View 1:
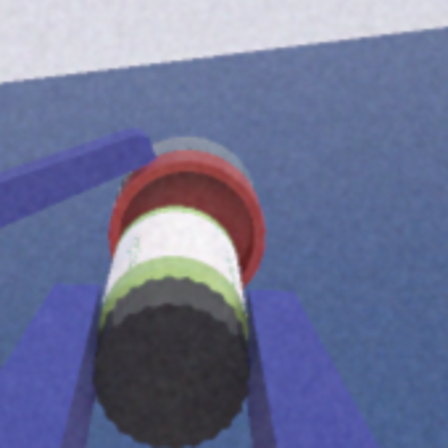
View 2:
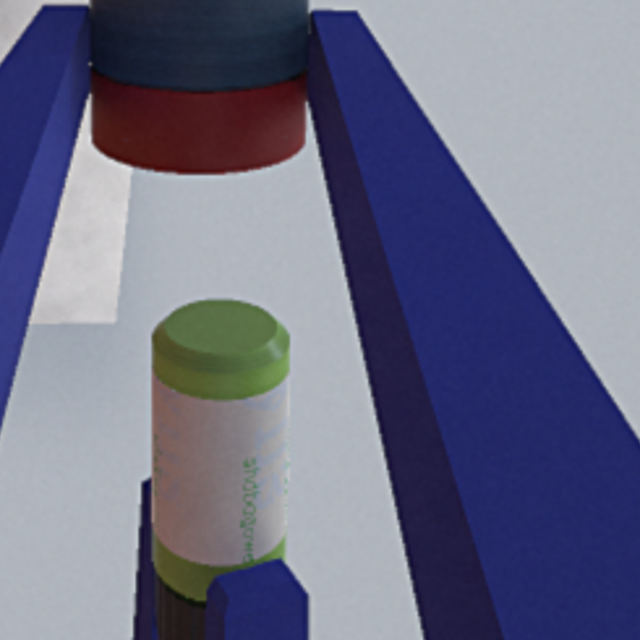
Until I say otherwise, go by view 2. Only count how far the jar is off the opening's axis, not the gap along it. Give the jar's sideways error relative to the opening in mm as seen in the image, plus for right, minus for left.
+4 mm
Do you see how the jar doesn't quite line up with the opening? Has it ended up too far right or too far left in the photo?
It's ended up too far right.
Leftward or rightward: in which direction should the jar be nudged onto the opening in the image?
Leftward
